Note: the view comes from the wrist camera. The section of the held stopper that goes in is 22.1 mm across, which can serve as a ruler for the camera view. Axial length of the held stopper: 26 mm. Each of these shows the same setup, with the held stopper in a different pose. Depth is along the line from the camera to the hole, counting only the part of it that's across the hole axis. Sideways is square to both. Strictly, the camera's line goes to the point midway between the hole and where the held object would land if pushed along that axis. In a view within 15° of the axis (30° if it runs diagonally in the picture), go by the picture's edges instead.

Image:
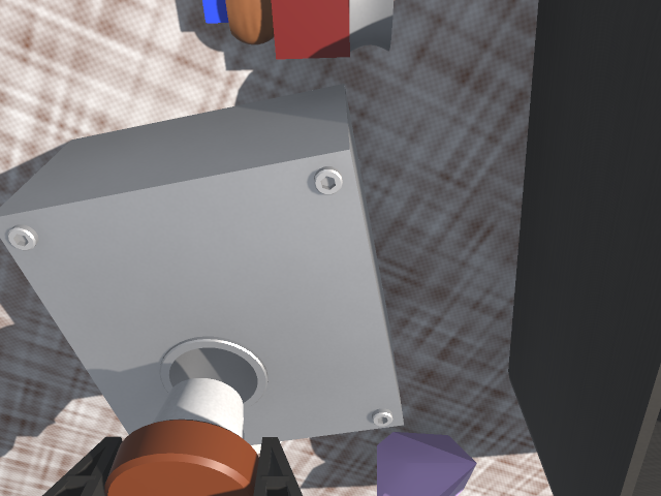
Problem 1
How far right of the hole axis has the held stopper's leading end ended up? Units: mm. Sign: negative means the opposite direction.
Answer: -0.6
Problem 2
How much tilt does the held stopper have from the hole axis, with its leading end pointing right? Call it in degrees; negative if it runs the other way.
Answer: 0

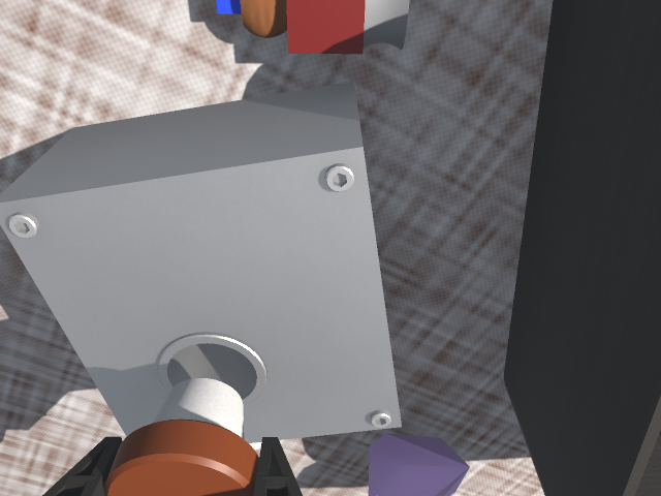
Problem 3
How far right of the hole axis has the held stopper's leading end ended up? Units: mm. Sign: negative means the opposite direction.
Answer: 0.0
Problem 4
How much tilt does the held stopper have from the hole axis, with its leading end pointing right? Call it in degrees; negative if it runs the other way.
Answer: 0

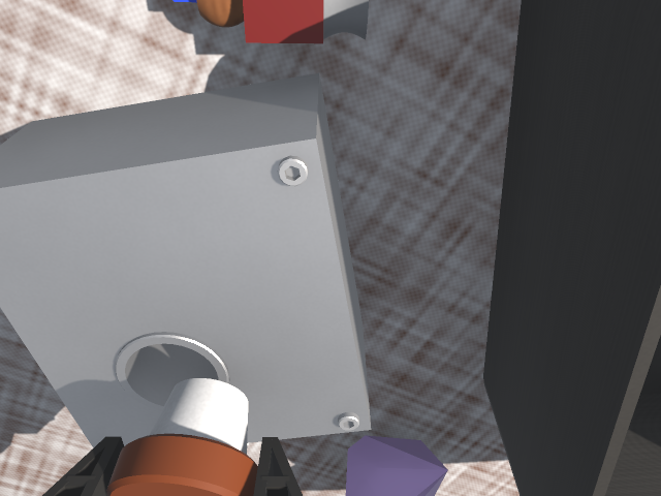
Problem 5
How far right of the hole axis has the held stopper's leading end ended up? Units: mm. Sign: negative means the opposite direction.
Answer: +10.3
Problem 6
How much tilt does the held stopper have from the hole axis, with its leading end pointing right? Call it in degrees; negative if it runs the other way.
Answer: +1

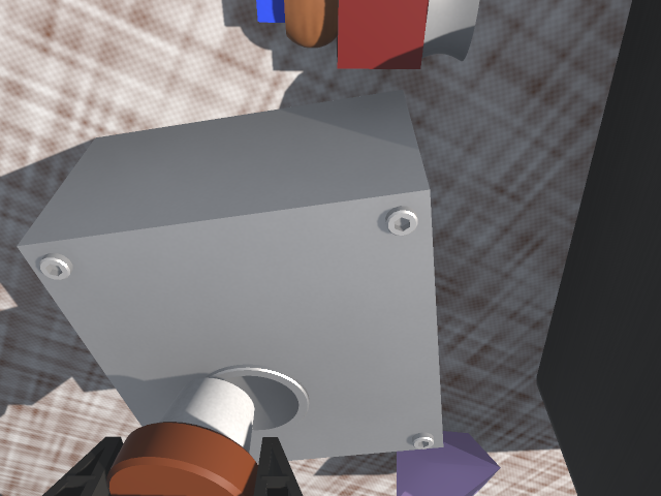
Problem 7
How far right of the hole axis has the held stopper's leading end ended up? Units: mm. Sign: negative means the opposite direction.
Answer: -8.4
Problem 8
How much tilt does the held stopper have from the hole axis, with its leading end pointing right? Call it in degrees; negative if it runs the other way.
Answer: +9

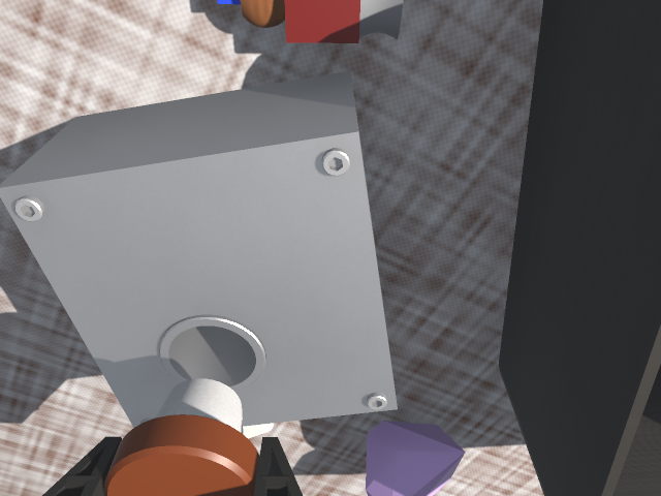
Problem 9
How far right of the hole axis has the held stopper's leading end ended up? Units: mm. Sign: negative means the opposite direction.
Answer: +0.9

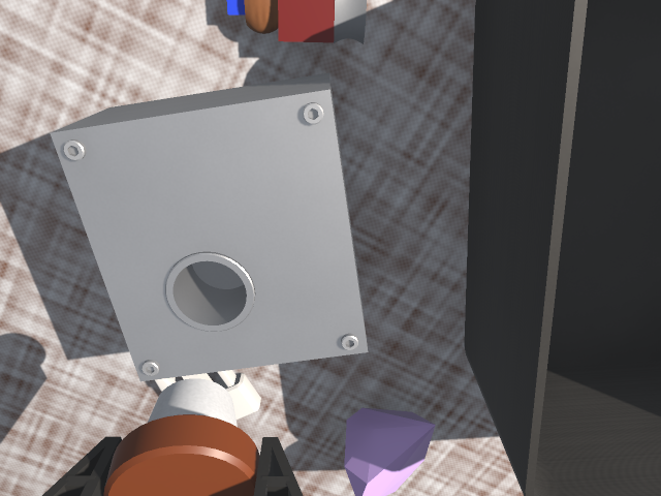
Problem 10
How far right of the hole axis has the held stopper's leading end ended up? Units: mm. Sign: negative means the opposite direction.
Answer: +6.9
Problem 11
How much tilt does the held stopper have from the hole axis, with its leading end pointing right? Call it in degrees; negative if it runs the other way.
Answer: -9
